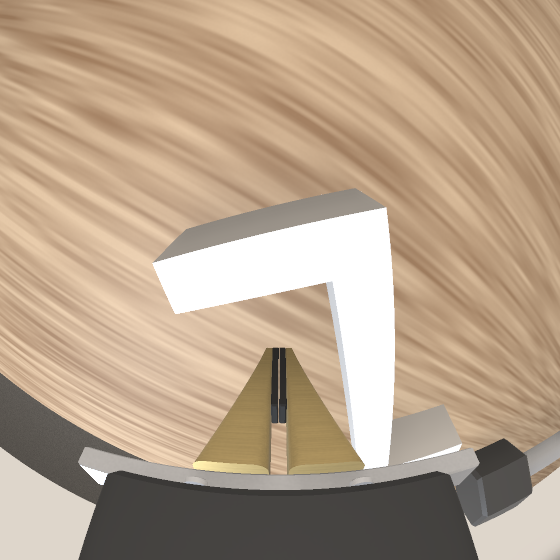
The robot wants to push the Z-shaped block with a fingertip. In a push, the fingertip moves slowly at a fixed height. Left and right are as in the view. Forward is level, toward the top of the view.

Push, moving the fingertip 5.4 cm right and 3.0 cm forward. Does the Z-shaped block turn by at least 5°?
Yes.
